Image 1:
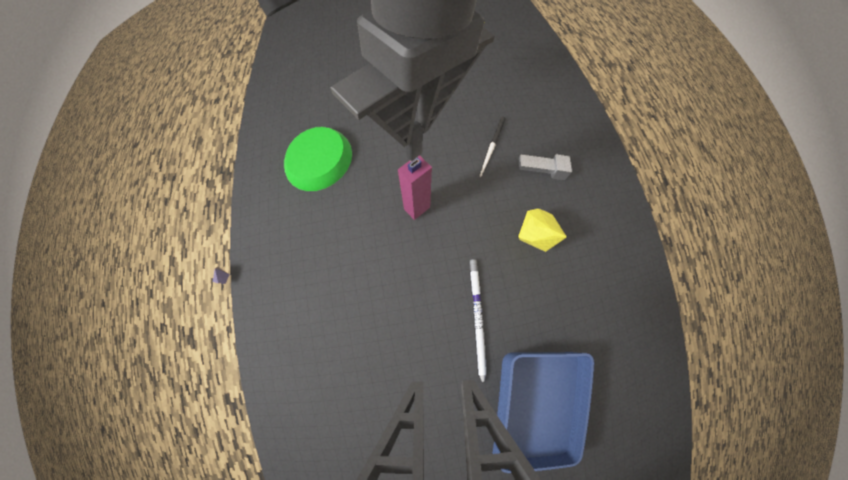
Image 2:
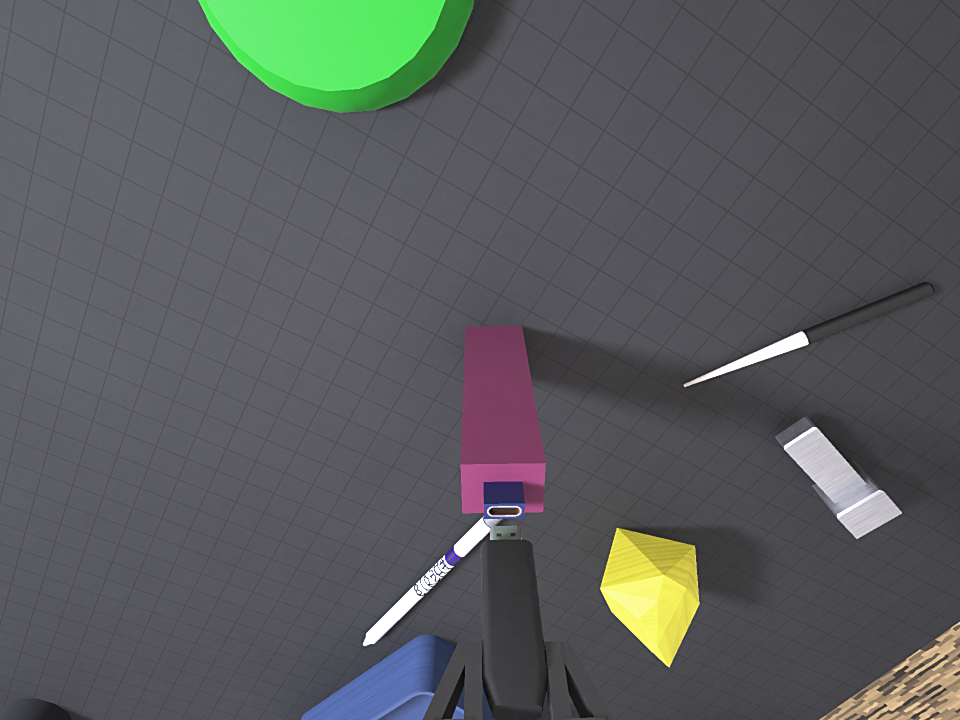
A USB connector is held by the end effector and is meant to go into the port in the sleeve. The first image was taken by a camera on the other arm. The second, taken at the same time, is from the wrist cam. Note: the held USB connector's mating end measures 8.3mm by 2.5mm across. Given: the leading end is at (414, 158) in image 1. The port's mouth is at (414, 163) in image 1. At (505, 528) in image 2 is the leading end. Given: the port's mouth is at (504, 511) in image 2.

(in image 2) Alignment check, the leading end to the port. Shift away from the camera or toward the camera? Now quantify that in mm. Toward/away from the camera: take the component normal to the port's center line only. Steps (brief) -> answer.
Image 2: leading end at (505, 528), port at (504, 511)
Image 1: leading end at (414, 158), port at (414, 163)
Let g be the gap along the axis, d the offset away from image 2's camera, and s the offset to the right in image 2
s ≈ 0.0 mm
In image 2 it looks 4.5 mm out along the axis: 0.68 g + 0.73 d = 4.5
In image 1 it looks 3.5 mm out along the axis: 0.51 g - 0.65 d + 0.56 s = 3.5
Solving: g = 6.7 mm, d = -0.1 mm
=> Away, 0.1 mm
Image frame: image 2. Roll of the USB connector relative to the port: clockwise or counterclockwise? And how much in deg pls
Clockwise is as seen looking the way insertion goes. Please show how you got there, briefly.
Across its leading end, its midline runs from (489, 528) to (520, 528)
Matched to the port, that would run from (489, 528) to (520, 528)
So it's rolled about 0°
=> 0°
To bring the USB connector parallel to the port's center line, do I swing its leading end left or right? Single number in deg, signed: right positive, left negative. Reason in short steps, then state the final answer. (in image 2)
Leading end at (505, 528)
30 mm back along its center line: (511, 631)
If it were straight, that would be at (511, 628)
The difference has a component of 0.2 px right
At about 4.54 px/mm, that's 0.2 / 4.54 = 0.0 mm
Its rear end leans asin(0.0 / 30) = 0° that way
=> 0
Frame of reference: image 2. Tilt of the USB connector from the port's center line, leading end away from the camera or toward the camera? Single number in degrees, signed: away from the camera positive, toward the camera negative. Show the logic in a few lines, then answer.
Leading end at (505, 528)
30 mm back along its center line: (511, 631)
If it were straight, that would be at (511, 628)
The difference has a component of 3.7 px away from the camera
At about 3.0 px/mm, that's 3.7 / 3.0 = 1.2 mm
Its rear end leans asin(1.2 / 30) = 2° that way, so its leading end points toward the camera
=> -2
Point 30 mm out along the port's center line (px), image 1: (413, 143)
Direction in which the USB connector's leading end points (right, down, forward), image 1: [-0.04, 0.26, 0.97]
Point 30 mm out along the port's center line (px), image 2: (510, 602)
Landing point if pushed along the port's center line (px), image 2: (504, 510)
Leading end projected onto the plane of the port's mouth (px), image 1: (414, 162)
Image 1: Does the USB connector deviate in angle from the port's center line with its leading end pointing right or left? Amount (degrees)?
Left, 2°
